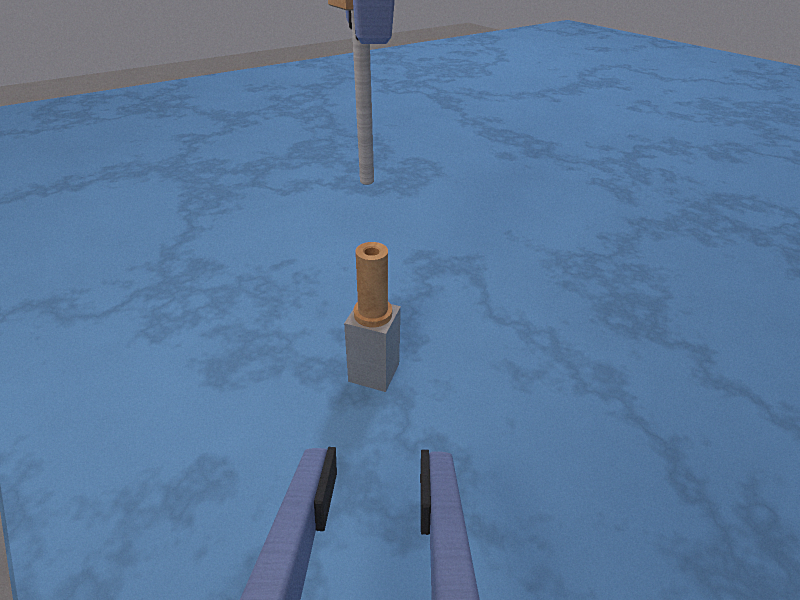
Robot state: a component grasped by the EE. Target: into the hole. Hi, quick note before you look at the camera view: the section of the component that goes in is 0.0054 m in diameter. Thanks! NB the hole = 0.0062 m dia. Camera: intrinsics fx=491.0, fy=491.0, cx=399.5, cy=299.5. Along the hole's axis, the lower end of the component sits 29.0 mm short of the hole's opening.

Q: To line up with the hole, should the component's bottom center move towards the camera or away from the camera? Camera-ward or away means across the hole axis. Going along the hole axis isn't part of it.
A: Towards
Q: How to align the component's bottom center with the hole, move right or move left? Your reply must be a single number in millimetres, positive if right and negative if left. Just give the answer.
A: 1.3
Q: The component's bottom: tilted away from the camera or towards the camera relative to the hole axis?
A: Away
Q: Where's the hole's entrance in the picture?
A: (371,250)
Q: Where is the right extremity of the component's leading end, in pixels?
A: (372,182)
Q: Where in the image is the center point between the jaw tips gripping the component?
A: (367,34)
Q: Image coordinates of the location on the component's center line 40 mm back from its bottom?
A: (362,70)
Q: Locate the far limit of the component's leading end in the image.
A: (367,179)
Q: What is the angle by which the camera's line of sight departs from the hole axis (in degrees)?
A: 57°
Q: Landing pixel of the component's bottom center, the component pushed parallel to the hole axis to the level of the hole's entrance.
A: (368,246)
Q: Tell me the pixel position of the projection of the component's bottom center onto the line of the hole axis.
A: (370,185)
